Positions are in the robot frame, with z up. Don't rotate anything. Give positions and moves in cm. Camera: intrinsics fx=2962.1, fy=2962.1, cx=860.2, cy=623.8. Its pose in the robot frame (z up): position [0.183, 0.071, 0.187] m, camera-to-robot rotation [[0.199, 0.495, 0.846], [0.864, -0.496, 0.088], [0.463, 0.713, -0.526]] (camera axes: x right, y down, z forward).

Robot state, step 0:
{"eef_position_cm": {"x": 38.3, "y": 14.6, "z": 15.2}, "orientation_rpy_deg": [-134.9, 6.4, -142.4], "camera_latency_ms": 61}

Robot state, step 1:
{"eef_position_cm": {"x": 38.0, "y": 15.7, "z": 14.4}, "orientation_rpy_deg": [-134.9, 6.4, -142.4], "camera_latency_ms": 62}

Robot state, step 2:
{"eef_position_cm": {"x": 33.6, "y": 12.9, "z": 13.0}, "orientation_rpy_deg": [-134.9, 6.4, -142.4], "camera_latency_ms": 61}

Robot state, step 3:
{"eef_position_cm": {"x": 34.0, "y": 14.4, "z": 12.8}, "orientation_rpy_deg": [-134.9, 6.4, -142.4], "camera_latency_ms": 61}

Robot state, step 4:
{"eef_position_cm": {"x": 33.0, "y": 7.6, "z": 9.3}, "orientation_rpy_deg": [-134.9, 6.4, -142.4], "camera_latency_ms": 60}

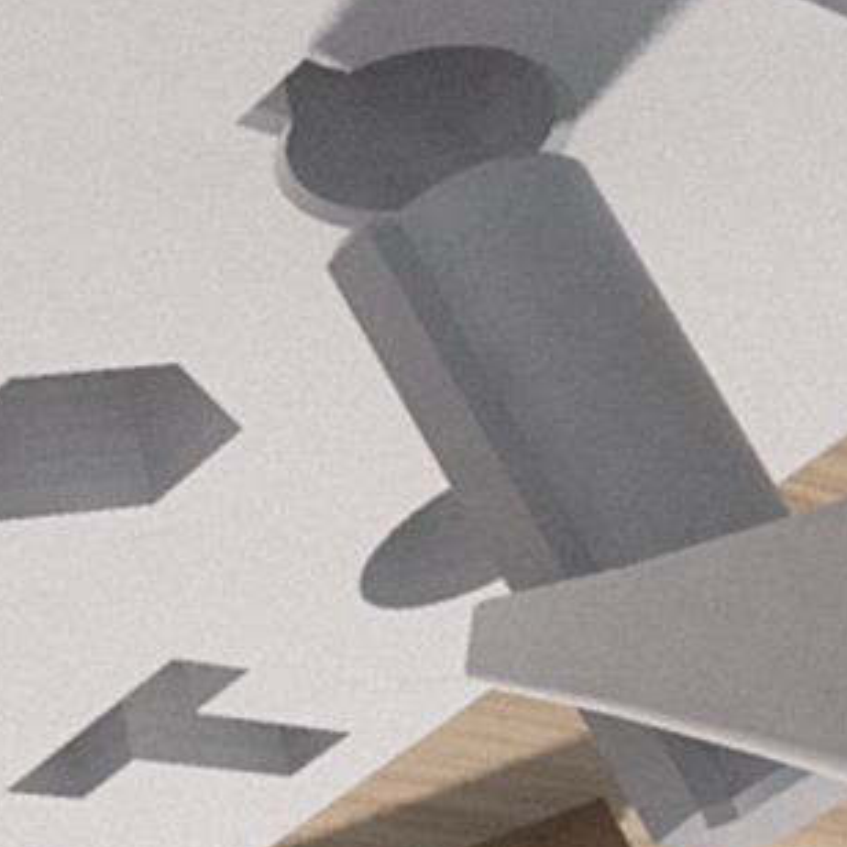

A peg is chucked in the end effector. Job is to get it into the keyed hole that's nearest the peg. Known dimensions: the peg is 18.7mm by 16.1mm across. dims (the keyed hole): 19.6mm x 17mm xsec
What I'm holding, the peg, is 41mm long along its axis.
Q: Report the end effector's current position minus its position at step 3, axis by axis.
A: {"x": -1.0, "y": -6.8, "z": -3.5}

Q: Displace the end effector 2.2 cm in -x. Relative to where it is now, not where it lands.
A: {"x": -2.2, "y": 0.0, "z": 0.0}

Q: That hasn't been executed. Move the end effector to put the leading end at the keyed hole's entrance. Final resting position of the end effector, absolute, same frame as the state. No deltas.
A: {"x": 32.8, "y": 7.6, "z": 8.8}
